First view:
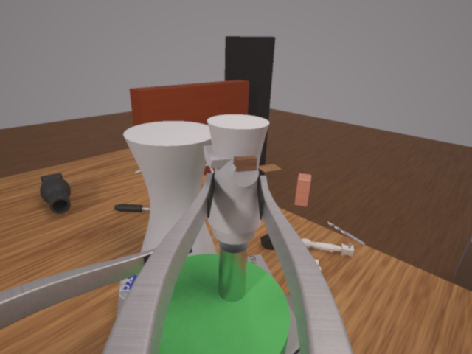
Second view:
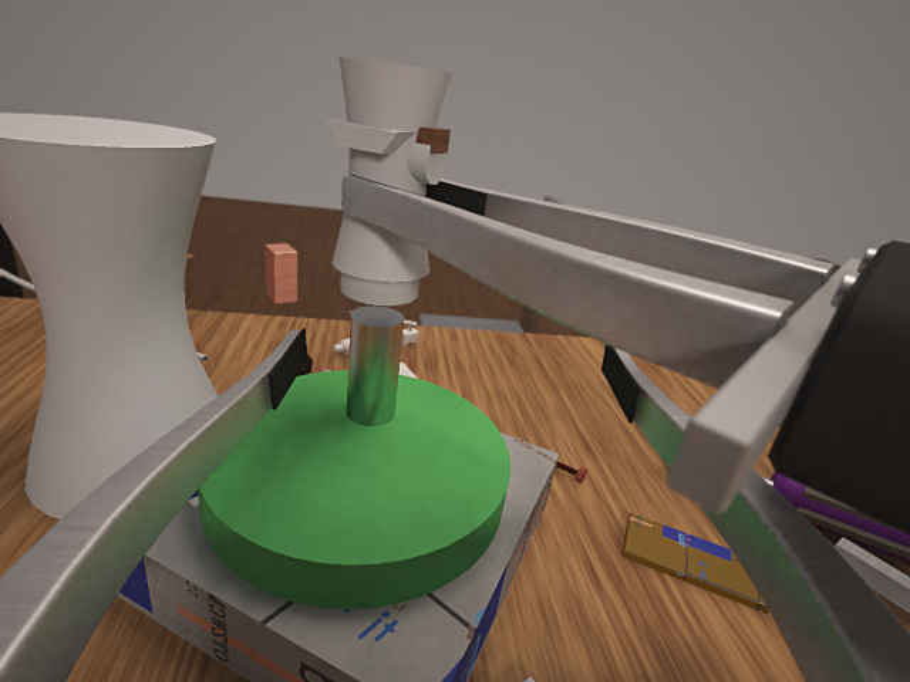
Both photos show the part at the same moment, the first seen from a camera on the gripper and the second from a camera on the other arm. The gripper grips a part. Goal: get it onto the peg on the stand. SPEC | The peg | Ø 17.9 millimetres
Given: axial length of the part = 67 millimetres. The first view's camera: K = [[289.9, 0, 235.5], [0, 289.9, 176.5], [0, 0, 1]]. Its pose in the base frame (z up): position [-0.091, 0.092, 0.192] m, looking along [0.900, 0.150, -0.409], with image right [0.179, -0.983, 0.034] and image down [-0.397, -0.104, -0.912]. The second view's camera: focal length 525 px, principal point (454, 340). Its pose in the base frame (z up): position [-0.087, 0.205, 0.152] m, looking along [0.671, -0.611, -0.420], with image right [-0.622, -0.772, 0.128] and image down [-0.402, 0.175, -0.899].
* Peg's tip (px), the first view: (233, 243)
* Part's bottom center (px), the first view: (234, 231)
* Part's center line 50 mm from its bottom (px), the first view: (237, 152)
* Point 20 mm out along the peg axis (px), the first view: (234, 215)
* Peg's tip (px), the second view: (377, 316)
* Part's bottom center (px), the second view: (379, 291)
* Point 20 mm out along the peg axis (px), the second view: (381, 259)
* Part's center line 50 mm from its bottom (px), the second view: (391, 130)
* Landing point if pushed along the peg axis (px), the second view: (377, 316)
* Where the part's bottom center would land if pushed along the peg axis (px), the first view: (233, 243)
